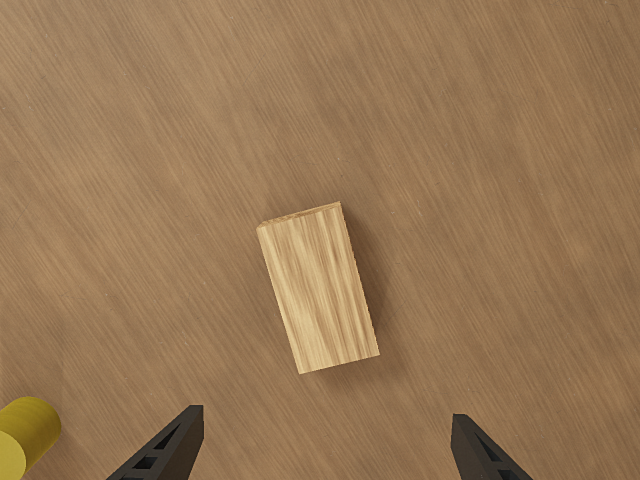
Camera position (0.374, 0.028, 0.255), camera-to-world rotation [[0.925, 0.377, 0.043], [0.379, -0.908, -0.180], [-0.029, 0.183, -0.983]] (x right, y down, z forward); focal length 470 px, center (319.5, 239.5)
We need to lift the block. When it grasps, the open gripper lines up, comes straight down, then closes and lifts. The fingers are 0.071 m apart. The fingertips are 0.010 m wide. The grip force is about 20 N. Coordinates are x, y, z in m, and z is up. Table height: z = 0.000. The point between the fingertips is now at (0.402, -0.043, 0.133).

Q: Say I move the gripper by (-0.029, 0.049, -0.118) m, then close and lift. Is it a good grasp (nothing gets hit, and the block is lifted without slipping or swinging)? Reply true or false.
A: false

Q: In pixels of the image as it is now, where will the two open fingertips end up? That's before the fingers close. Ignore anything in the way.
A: (245, 191) and (384, 194)

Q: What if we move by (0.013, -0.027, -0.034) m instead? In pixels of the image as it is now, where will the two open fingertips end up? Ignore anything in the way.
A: (238, 444) and (430, 451)

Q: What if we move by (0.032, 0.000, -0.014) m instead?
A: (310, 433) and (534, 441)

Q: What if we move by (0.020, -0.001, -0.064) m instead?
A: (288, 356) and (456, 361)

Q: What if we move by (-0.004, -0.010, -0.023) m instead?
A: (202, 403) and (412, 410)

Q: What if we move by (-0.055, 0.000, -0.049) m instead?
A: (105, 298) and (288, 303)

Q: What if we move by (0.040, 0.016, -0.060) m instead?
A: (348, 342) and (523, 347)
